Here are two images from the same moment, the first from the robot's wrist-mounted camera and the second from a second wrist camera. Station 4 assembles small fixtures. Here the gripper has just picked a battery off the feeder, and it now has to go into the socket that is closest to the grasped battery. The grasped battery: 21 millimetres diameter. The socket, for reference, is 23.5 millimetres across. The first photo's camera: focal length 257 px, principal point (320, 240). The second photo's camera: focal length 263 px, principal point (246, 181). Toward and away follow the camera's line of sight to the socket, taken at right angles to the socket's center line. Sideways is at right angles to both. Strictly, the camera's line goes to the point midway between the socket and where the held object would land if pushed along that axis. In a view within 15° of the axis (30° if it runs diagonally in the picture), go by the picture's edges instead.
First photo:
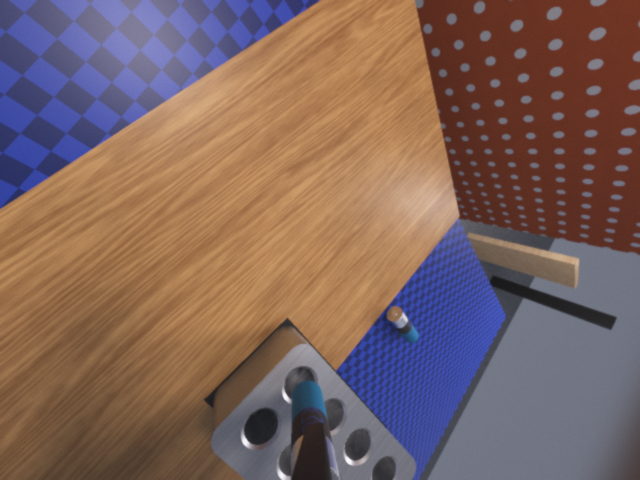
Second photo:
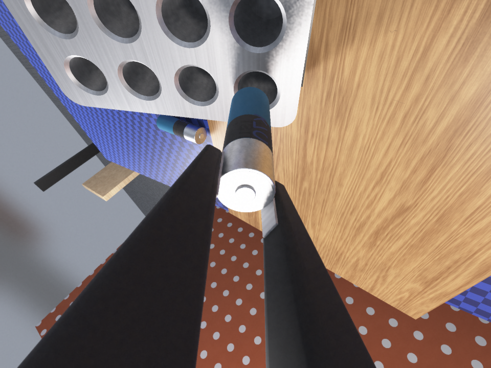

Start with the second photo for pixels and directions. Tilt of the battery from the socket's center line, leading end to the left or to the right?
left
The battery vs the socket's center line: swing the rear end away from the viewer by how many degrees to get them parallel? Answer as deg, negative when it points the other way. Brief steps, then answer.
If it were straight, the battery would be seen about 38° from end-on
It's seen about 25° from end-on
Its rear end leans 38 - 25 = 13° toward the viewer, so its leading end points away from the viewer
Answer: 13
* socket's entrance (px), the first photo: (300, 385)
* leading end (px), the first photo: (307, 395)
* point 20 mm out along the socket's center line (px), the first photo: (309, 399)
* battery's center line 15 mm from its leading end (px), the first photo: (308, 409)
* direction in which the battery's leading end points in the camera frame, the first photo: [-0.10, 0.04, 0.99]
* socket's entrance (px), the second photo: (256, 92)
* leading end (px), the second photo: (250, 105)
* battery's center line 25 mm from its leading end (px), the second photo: (249, 128)
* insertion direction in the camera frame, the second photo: [0.19, -0.78, 0.60]
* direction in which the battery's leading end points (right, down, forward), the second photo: [0.03, -0.65, 0.76]
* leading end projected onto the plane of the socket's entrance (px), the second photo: (254, 92)
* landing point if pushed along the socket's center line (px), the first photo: (301, 386)
